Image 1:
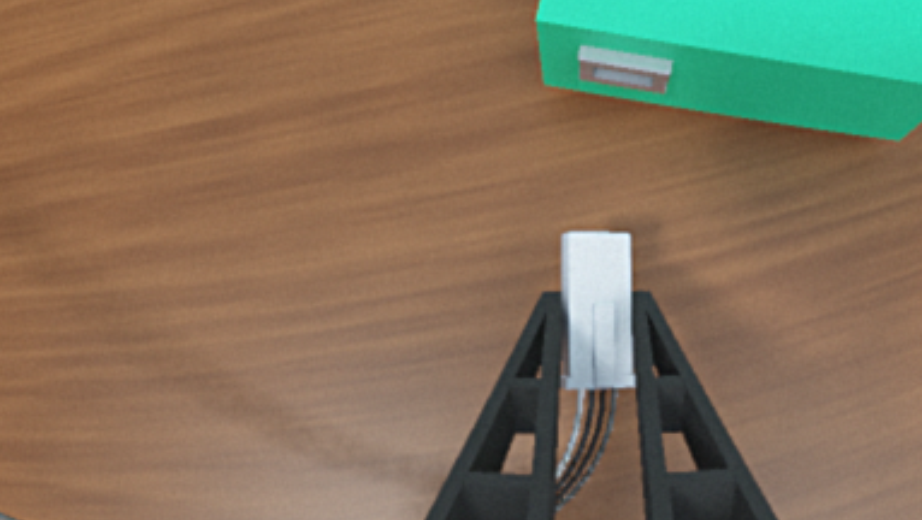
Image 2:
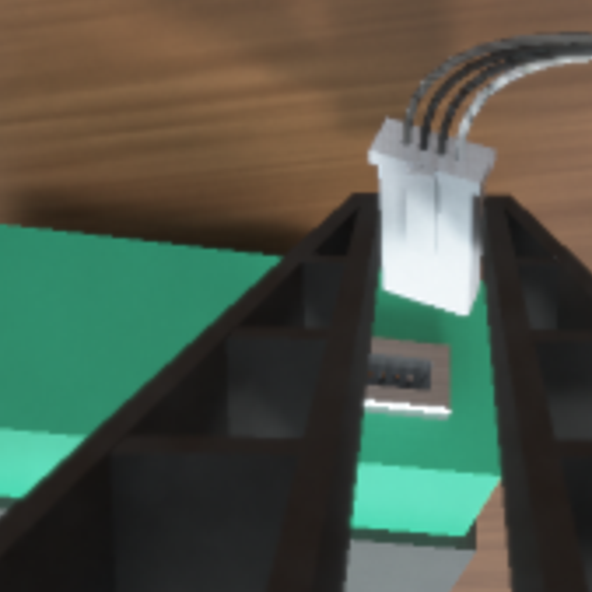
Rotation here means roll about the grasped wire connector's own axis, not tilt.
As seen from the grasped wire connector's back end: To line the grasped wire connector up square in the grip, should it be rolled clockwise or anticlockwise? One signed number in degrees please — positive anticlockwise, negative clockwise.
21
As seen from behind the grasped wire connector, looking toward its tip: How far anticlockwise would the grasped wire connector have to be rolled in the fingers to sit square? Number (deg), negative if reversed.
21
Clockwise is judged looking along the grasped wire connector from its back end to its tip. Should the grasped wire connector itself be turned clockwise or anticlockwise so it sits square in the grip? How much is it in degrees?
anticlockwise, 21°
